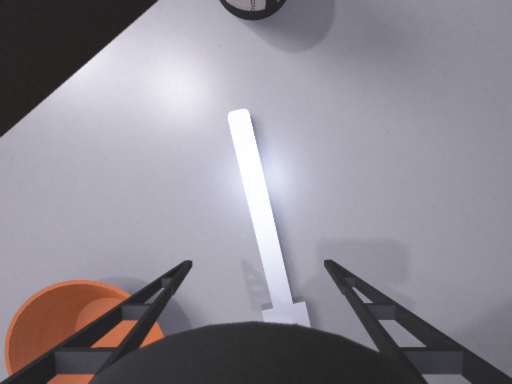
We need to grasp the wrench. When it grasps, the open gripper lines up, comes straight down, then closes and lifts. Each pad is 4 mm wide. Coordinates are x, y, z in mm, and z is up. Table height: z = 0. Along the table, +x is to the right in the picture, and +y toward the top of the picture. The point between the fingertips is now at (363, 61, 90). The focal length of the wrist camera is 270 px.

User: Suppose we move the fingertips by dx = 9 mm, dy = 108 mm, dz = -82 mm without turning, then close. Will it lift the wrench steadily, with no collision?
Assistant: No.

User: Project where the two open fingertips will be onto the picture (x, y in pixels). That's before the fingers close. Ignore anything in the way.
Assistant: (222, 109) and (314, 108)

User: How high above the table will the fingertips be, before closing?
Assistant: 8 mm

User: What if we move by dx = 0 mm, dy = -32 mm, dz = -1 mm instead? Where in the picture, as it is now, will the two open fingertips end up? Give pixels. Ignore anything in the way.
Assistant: (193, 312) and (322, 312)

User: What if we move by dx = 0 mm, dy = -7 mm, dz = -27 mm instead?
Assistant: (201, 258) and (314, 258)
